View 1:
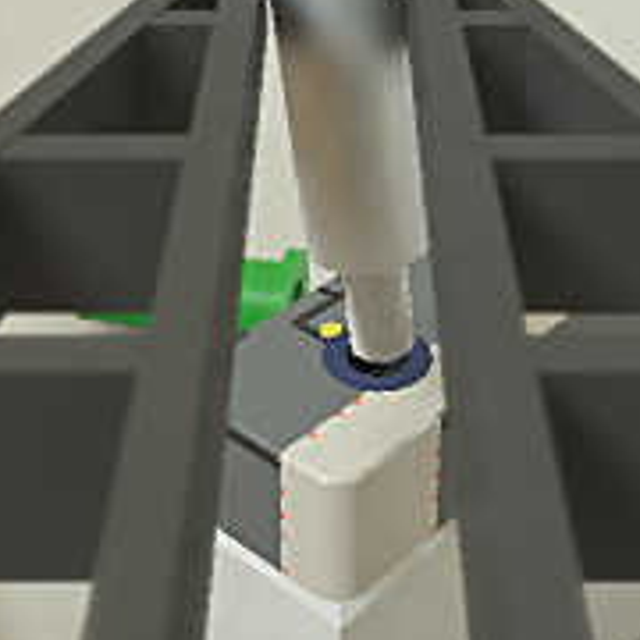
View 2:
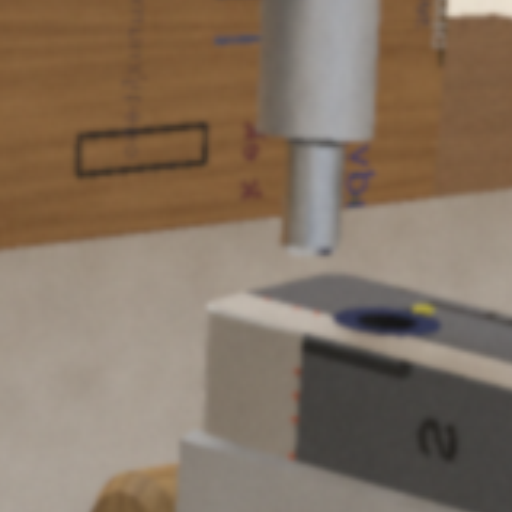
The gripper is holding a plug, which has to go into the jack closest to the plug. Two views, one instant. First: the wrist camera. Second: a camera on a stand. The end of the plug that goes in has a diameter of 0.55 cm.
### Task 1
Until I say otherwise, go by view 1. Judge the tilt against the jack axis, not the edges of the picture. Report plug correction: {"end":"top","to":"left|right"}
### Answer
{"end":"top","to":"right"}
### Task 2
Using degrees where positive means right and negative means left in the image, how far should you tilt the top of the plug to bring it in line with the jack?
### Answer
7°
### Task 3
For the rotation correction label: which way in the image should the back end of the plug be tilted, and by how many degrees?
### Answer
Right, 7°
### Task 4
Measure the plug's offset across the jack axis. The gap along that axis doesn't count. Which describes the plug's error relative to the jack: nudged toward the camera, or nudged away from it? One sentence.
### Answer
It's nudged toward the camera.
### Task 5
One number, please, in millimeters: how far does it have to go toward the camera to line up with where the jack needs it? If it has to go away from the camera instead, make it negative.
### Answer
-7.7 mm
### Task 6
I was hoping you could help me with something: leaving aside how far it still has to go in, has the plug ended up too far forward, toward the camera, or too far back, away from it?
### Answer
forward
